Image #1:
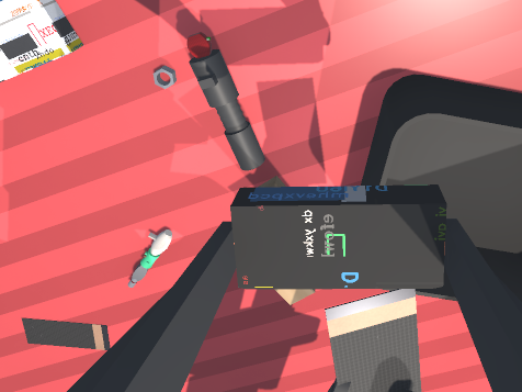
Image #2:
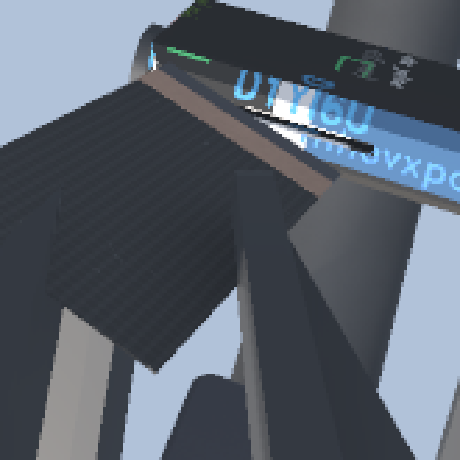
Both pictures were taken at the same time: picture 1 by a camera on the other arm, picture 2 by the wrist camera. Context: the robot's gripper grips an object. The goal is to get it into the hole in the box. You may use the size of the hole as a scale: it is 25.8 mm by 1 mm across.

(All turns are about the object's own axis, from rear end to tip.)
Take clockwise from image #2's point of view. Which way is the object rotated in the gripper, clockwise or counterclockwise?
Clockwise
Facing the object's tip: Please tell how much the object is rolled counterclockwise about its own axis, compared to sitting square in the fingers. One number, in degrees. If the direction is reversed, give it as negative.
28.6
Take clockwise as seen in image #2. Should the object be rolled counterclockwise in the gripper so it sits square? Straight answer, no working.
Yes
